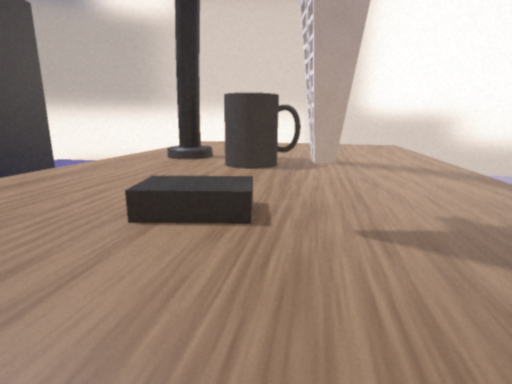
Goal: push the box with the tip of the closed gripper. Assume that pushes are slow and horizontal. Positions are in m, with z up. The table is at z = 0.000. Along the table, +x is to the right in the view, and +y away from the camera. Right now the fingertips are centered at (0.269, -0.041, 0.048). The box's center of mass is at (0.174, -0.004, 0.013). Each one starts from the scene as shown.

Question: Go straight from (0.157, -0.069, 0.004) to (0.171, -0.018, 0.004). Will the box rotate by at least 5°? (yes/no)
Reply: no

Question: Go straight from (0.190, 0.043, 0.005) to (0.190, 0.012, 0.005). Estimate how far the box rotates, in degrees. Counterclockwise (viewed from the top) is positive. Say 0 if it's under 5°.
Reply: -10

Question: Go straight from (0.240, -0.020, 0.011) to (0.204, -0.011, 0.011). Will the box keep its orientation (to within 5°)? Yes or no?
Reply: Yes

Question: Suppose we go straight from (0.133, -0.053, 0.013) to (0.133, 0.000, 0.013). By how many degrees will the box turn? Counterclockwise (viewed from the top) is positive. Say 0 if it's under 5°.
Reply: -31

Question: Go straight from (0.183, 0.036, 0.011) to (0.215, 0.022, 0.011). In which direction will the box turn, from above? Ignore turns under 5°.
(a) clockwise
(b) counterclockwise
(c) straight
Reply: a

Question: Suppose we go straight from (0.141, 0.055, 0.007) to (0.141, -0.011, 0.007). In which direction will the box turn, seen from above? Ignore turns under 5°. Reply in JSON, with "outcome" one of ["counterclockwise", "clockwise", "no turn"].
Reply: {"outcome": "counterclockwise"}

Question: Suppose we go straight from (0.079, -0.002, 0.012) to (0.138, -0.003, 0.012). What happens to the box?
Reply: It slides along with almost no turn.

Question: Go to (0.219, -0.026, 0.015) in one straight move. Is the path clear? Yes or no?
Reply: No

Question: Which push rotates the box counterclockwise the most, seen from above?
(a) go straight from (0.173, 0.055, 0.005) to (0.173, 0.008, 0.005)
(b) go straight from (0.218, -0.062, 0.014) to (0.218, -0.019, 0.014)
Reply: (b)

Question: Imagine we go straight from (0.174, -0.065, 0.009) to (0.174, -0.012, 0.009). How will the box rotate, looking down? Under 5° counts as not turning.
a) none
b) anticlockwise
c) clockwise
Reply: a

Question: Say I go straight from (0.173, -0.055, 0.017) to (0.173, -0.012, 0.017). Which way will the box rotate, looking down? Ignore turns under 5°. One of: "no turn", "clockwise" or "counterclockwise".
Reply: no turn

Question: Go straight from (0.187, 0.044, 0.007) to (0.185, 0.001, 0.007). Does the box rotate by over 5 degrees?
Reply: Yes.

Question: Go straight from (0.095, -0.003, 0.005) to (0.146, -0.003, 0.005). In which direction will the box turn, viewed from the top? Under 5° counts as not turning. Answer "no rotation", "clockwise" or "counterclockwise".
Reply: no rotation
